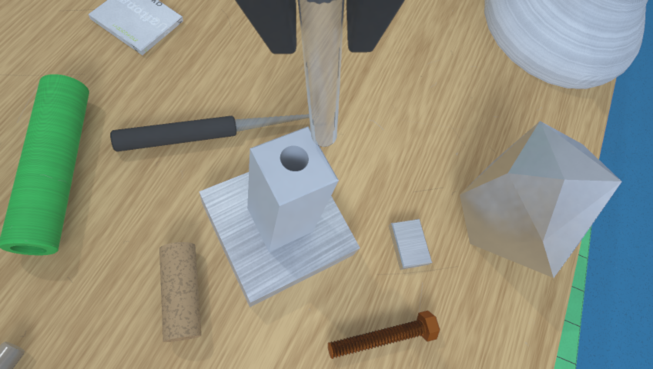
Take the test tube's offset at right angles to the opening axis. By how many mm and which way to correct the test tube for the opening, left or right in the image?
8.0 mm left
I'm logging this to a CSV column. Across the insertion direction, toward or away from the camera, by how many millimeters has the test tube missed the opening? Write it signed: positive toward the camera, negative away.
-10.6
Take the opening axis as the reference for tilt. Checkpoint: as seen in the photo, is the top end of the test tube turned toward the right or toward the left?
left
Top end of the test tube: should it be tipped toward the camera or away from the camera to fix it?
away
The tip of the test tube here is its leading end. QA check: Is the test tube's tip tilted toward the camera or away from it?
The tip is tilted 11° away from the camera.
